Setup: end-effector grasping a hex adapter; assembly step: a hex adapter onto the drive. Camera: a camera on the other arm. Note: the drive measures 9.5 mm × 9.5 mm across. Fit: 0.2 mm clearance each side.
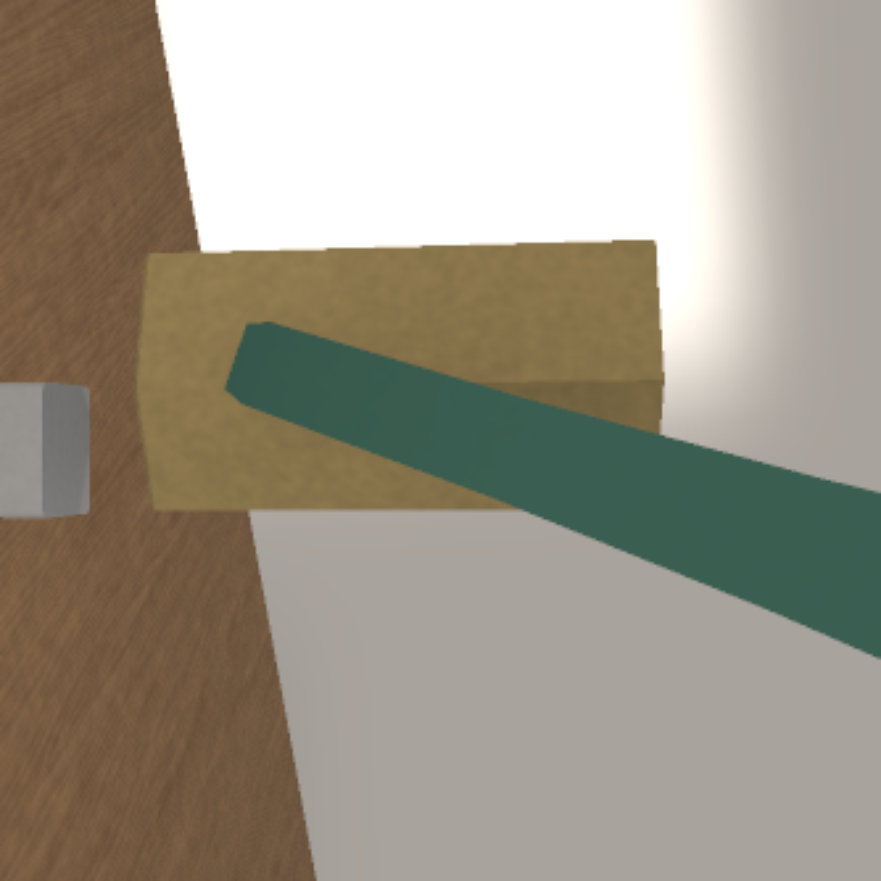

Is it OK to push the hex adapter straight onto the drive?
Not yet. Tilt the hex adapter's rear end 7° closer to the camera, pivoting on its leading end. Roll it 5° clockwise, as seen from its rear end. Shift the hex adapter 5 mm down in the image and 1 mm closer to the camera. Then guide it straight on.
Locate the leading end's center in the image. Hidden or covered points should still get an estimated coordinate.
[161, 379]
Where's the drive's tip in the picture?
[67, 450]
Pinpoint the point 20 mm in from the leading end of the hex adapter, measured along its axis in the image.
[445, 375]
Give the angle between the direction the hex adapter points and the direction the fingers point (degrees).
20
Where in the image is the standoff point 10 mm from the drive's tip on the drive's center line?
[200, 450]
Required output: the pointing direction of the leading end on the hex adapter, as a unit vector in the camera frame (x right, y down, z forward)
[-0.98, 0.00, 0.19]
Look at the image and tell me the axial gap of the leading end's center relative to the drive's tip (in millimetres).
7
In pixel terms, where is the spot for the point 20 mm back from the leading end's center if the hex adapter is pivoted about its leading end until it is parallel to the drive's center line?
[442, 375]
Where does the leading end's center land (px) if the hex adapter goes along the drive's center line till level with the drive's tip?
[72, 380]
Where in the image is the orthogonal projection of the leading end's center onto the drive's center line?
[156, 450]
